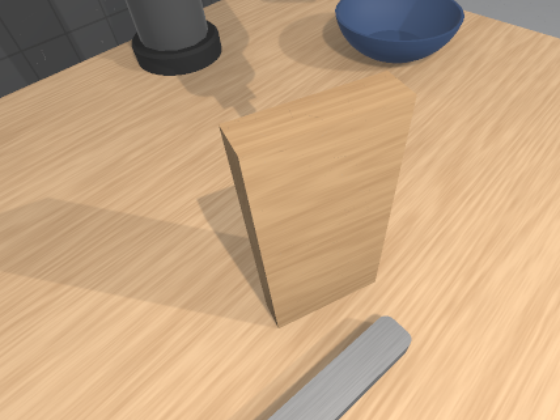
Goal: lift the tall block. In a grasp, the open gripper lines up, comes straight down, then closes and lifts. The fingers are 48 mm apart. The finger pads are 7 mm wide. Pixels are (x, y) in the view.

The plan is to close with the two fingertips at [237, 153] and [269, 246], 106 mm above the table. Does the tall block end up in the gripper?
Yes
